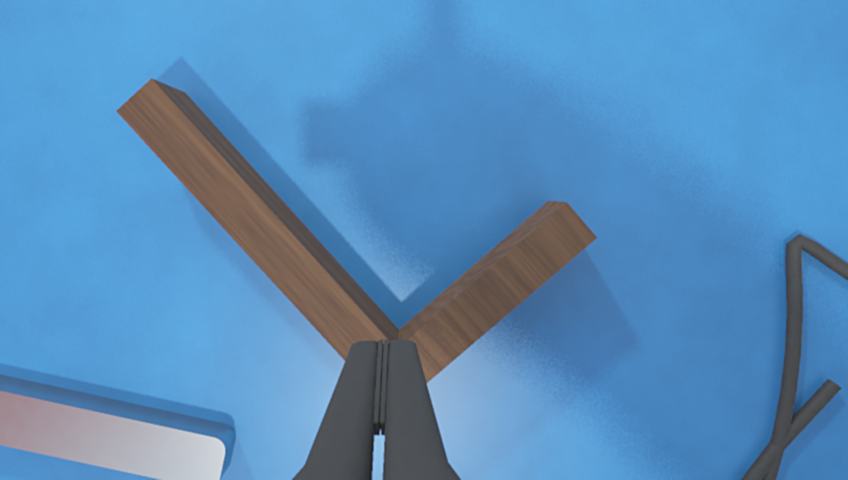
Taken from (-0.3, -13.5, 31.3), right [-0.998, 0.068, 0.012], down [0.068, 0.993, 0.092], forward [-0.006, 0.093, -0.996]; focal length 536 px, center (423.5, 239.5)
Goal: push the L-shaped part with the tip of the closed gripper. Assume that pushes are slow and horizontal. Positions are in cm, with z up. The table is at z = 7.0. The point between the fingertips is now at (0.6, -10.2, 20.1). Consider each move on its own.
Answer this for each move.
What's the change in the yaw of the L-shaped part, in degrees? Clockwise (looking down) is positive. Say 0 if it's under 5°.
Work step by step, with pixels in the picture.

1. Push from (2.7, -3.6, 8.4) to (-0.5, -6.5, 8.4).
Center of mass: (359, 261)
Path: (364, 418) to (431, 349)
Looking along the push, its line passes 4.9 cm right of the center of mass.
Pushing on the right turns it counterclockwise.
Answer: -14

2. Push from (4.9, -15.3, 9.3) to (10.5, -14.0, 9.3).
Center of mass: (359, 261)
Path: (286, 154) to (151, 196)
Looking along the push, its line passes 5.1 cm right of the center of mass.
Pushing on the right turns it counterclockwise.
Answer: -21

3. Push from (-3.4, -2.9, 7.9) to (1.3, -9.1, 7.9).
Center of mass: (359, 261)
Path: (501, 419) to (387, 292)
Looking along the push, its line passes 0.1 cm left of the center of mass.
That leaves almost no lever to turn it.
Answer: 0
